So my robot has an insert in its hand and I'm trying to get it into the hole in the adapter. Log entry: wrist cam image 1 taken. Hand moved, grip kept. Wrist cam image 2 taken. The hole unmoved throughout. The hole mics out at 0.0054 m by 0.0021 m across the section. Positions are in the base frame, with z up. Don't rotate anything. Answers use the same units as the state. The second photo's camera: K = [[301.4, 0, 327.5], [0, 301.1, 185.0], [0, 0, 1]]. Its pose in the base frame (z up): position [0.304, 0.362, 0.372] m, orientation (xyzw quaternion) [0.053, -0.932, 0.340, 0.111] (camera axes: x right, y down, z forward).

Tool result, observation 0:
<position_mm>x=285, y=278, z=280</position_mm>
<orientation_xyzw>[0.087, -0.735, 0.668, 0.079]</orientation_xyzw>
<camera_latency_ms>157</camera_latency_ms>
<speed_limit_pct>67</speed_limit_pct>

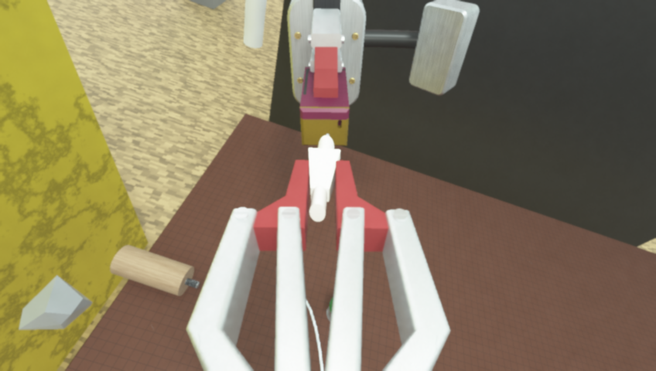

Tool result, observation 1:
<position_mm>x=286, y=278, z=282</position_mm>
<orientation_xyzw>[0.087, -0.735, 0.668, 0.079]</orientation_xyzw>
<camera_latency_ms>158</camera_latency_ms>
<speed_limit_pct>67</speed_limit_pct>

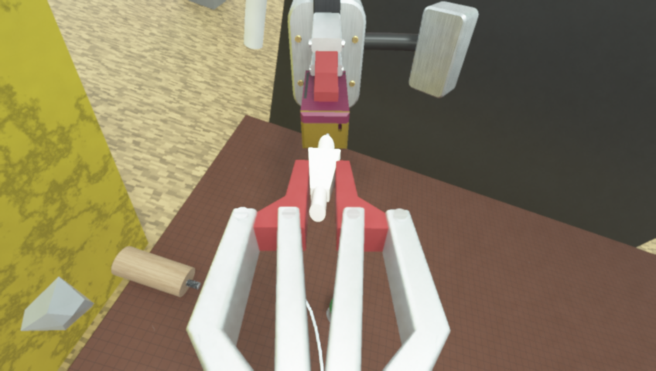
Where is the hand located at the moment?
x=286, y=278, z=282

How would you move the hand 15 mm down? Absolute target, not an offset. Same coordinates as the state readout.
x=286, y=278, z=267

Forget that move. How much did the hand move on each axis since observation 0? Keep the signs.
x=1, y=0, z=2
